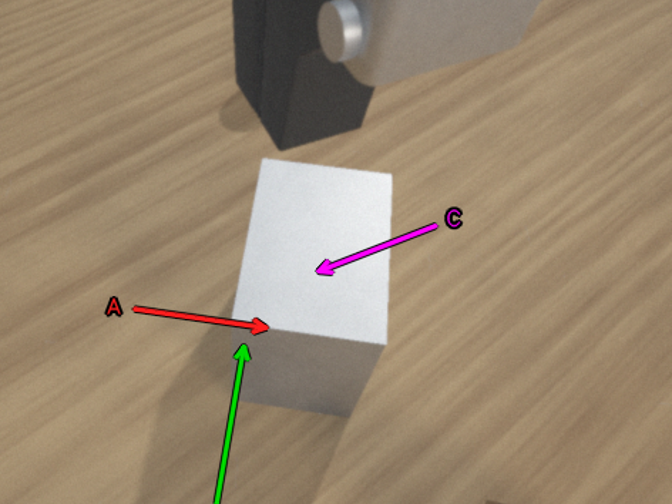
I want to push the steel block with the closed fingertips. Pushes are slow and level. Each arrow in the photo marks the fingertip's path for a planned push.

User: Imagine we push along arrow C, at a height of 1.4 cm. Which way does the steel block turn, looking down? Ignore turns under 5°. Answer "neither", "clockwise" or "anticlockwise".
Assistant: anticlockwise

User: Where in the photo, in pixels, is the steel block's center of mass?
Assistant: (307, 292)

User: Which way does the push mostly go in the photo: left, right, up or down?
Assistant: left

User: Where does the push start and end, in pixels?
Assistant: From (435, 225) to (318, 271)
